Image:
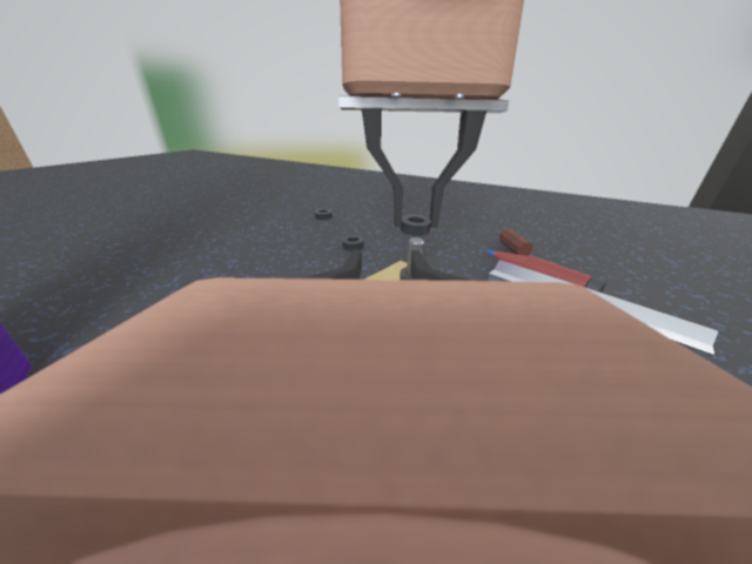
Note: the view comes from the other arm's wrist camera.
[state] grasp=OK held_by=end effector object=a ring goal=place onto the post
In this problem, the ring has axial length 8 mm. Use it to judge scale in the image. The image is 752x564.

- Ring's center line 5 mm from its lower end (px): x=415, y=223
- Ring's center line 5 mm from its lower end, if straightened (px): x=415, y=223
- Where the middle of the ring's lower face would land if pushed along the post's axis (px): x=414, y=240
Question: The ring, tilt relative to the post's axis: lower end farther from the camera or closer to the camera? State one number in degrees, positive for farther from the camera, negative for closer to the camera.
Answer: 1
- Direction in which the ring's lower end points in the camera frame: [-0.05, 0.85, 0.52]
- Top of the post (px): x=416, y=240
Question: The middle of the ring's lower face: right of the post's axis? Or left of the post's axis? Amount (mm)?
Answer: 1.6 mm left
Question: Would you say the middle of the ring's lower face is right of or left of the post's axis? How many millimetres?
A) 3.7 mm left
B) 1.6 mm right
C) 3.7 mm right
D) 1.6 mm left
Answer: D
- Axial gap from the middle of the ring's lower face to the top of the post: 7.3 mm
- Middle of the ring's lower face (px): x=414, y=230
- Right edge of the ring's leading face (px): x=429, y=231
